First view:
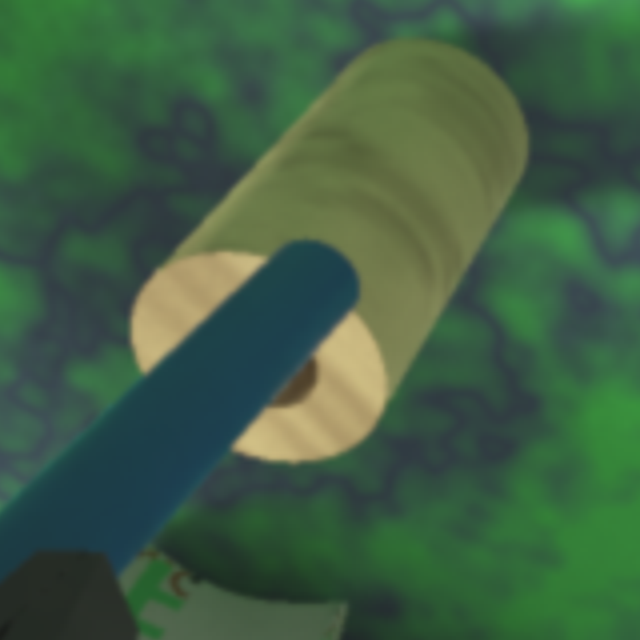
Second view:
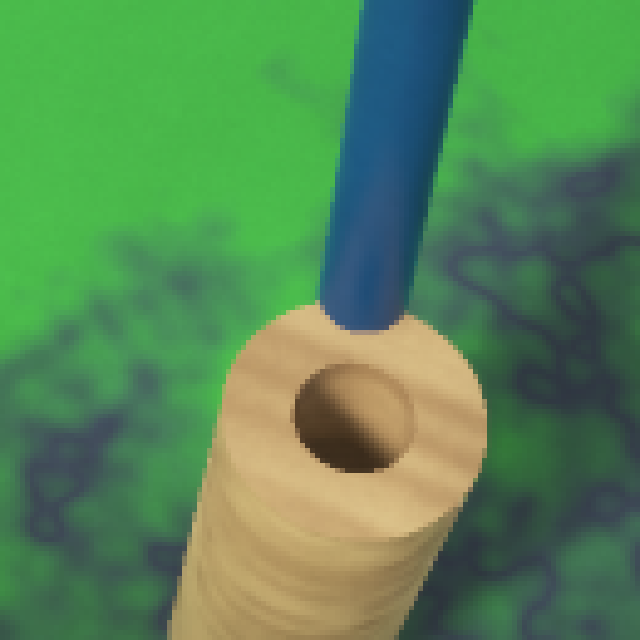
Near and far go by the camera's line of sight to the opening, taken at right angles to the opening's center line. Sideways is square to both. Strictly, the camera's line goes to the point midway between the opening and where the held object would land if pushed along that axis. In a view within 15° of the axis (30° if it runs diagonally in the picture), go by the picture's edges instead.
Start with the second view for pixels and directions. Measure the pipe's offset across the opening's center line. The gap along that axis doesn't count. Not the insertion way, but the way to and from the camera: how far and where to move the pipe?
10.6 mm closer to the camera
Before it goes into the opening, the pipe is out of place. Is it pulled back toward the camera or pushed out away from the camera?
Pushed out
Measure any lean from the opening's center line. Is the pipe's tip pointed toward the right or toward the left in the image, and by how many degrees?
Toward the right, 4°
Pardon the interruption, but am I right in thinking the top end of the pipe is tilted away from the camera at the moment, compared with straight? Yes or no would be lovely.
Yes
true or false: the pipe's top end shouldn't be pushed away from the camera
true
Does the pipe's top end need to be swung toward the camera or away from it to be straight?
The top end needs to be swung toward the camera.
